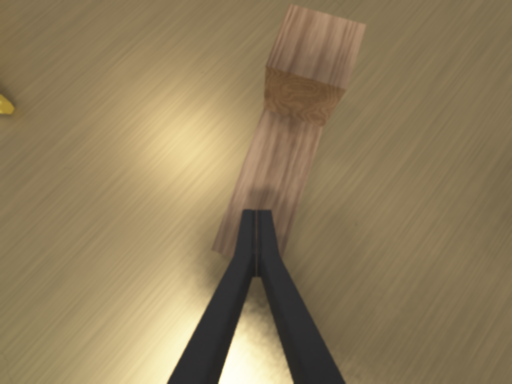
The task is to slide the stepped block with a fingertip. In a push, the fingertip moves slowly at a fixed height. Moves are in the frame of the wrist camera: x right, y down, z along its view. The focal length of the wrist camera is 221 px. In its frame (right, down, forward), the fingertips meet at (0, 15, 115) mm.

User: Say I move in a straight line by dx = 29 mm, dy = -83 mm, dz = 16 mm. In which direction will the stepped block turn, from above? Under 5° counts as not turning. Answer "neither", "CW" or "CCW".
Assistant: neither
